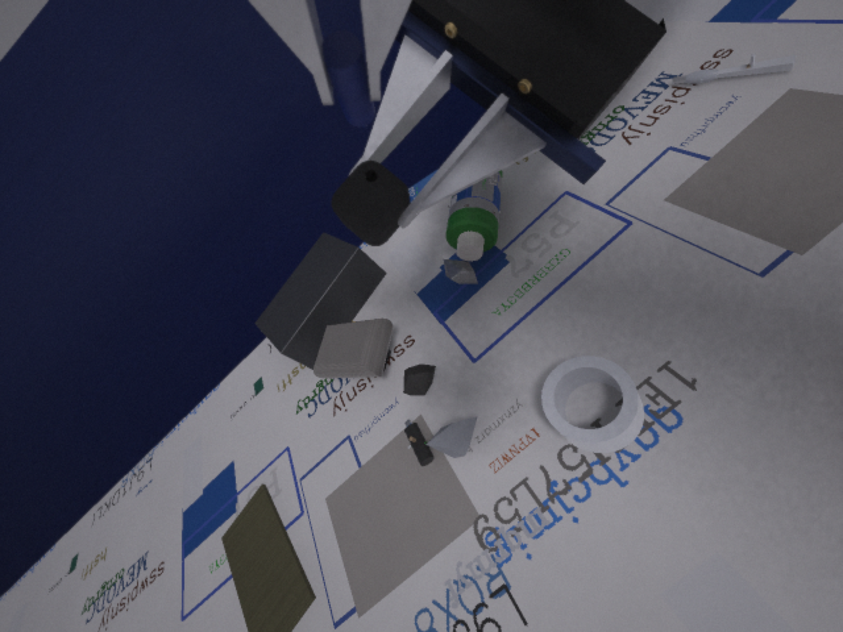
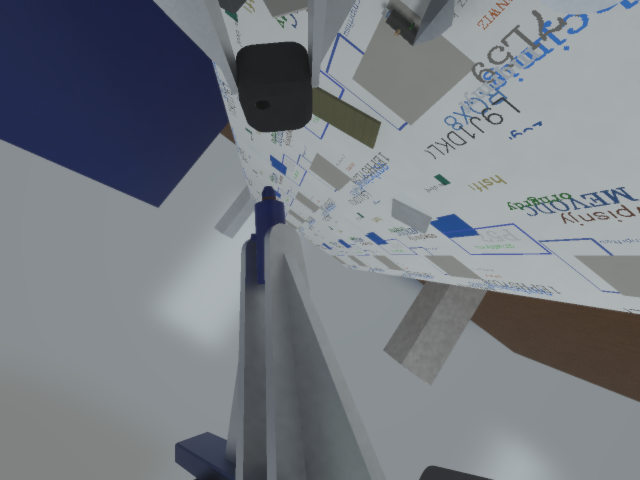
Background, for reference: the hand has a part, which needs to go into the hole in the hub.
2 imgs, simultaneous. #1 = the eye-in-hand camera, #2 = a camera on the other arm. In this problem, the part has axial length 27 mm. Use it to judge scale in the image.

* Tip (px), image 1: (363, 123)
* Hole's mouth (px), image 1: (371, 175)
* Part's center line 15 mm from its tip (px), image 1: (352, 87)
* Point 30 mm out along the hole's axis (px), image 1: (354, 129)
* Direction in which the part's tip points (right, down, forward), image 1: [0.07, 0.09, 0.99]
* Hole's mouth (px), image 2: (263, 105)
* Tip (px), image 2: (268, 187)
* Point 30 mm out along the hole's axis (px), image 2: (271, 197)
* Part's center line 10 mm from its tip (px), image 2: (270, 221)
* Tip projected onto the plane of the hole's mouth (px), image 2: (260, 97)
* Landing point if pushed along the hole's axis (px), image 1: (377, 167)
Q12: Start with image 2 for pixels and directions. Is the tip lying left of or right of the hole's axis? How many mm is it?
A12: 0.6 mm left
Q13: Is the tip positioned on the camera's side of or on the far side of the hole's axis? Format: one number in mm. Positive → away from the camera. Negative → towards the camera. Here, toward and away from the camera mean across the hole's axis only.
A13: -3.5
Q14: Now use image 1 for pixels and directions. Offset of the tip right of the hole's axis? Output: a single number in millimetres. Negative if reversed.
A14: 2.9
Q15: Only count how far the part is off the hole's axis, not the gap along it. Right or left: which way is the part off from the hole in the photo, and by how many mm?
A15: Right, 2.9 mm
